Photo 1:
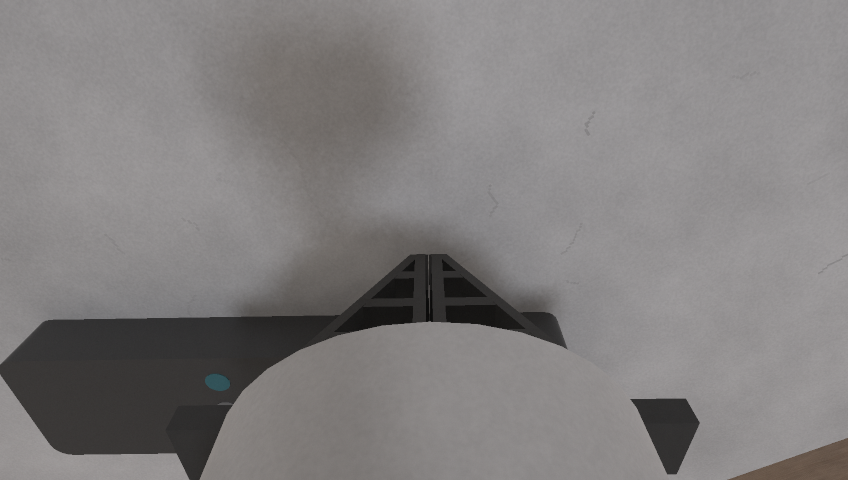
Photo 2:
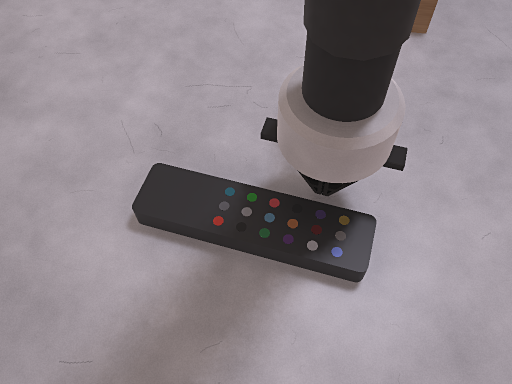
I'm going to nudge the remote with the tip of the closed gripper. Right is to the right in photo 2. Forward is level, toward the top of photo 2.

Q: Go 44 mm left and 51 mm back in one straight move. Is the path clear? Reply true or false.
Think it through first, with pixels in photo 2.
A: Path of the gripper's tip: [323, 187] to [263, 253]
Height above the table: 6 mm to 6 mm
After 13 mm, a finger hits the remote at [300, 197].
Answer: false
